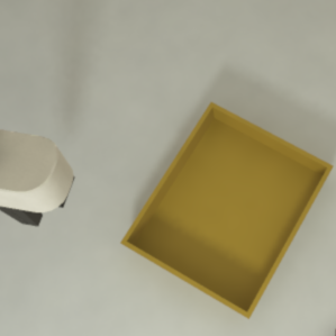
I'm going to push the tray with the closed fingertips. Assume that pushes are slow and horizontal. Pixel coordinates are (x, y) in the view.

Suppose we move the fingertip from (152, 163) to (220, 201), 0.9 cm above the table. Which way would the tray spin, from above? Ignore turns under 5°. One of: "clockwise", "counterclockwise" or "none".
none
